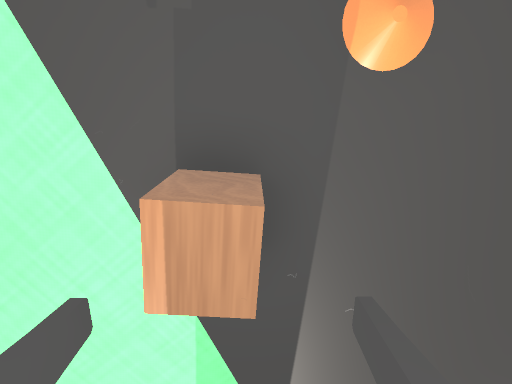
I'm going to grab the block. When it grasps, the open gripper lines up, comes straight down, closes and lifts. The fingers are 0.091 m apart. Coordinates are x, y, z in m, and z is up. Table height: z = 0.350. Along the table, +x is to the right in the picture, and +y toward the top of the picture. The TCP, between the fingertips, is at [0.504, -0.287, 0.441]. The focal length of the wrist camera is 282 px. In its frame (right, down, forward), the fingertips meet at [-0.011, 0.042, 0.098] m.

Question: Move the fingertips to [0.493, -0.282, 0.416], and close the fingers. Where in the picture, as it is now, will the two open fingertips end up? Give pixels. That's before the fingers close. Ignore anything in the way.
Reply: [96, 263] and [310, 263]

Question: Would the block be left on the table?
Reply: Yes
